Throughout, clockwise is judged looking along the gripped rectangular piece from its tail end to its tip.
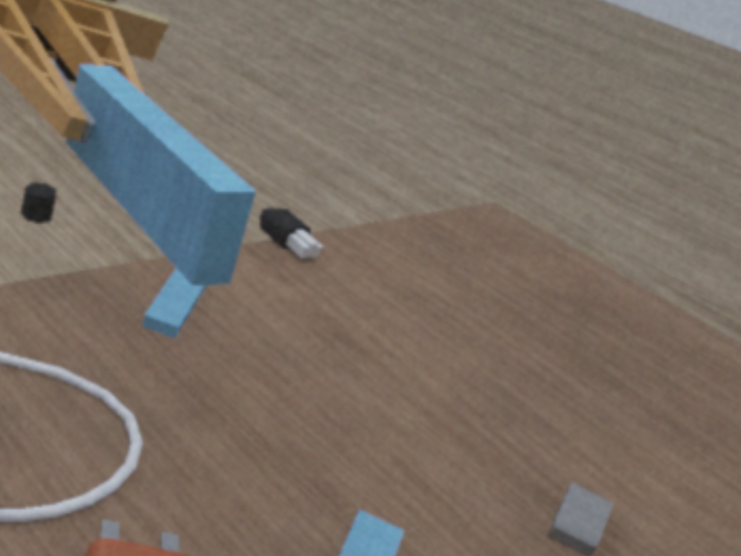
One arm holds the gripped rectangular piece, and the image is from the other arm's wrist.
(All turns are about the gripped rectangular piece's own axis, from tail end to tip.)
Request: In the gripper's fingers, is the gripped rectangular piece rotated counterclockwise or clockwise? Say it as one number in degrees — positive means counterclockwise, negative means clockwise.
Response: -13
